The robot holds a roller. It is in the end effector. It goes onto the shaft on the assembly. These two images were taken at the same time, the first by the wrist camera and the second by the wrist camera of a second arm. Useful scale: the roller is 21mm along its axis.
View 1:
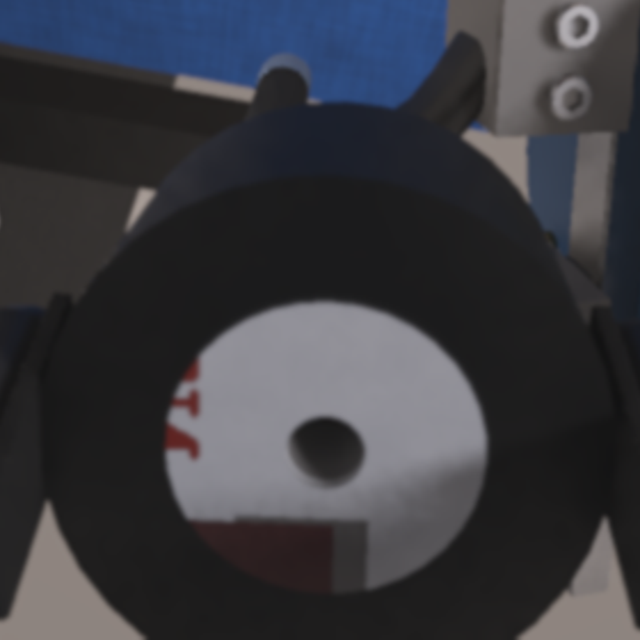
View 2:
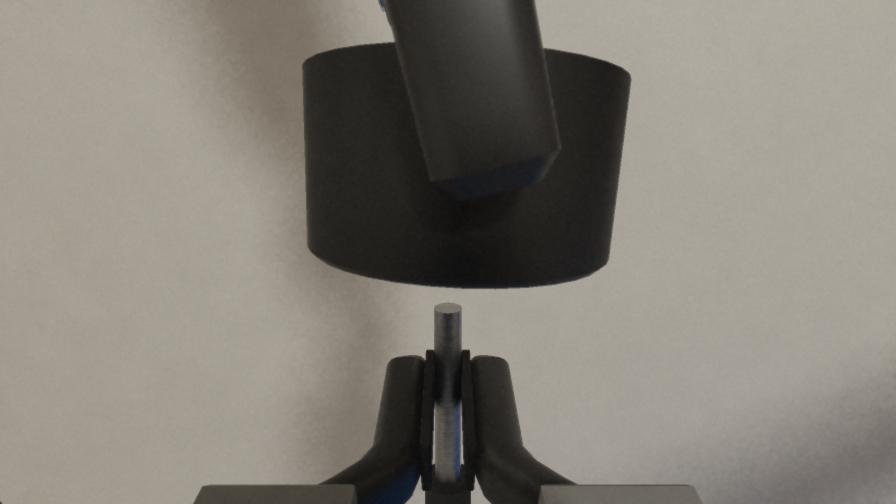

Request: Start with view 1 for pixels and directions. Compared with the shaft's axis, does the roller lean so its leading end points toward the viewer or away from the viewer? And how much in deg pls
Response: away, 2°
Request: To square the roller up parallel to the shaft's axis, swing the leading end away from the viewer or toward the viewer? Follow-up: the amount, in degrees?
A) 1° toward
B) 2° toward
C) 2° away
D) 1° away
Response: B
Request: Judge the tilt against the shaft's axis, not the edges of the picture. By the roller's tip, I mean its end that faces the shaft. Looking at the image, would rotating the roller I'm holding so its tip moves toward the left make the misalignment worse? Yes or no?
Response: No
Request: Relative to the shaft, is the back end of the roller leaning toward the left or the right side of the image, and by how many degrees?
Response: Toward the left side, 2 degrees
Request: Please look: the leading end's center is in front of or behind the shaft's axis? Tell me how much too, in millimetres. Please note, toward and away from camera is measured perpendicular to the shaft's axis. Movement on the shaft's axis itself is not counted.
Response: in front, 2.3 mm
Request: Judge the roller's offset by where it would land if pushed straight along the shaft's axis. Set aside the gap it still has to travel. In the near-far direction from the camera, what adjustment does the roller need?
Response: Move it farther from the camera.
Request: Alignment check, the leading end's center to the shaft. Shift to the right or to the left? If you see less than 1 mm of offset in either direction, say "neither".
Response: left
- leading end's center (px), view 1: (339, 313)
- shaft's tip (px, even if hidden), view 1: (240, 261)
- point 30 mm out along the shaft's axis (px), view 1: (196, 443)
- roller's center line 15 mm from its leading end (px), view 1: (330, 403)
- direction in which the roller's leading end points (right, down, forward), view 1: [0.02, -0.19, 0.98]
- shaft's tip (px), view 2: (448, 307)
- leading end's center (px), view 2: (457, 248)
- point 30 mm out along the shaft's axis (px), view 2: (448, 117)
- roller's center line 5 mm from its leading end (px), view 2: (458, 211)
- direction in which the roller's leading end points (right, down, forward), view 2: [-0.04, 0.98, 0.21]
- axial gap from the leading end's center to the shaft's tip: 12.6 mm
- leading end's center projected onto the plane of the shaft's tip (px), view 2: (456, 333)
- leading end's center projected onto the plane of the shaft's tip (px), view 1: (340, 252)
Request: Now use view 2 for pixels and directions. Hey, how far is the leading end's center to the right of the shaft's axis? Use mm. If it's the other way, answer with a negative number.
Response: 1.3
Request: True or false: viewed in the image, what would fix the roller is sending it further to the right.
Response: False
